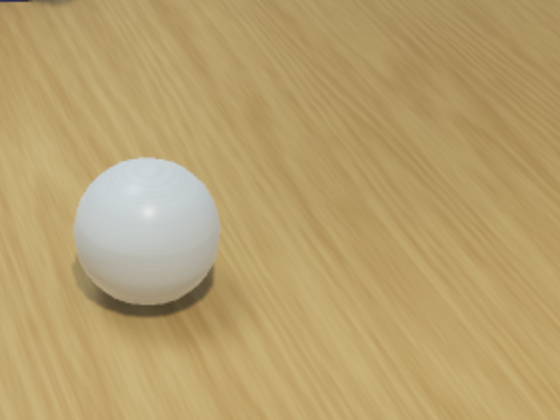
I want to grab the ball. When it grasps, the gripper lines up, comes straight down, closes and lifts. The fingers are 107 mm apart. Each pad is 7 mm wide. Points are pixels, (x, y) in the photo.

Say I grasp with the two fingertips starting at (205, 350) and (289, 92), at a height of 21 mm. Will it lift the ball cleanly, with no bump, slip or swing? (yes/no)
no
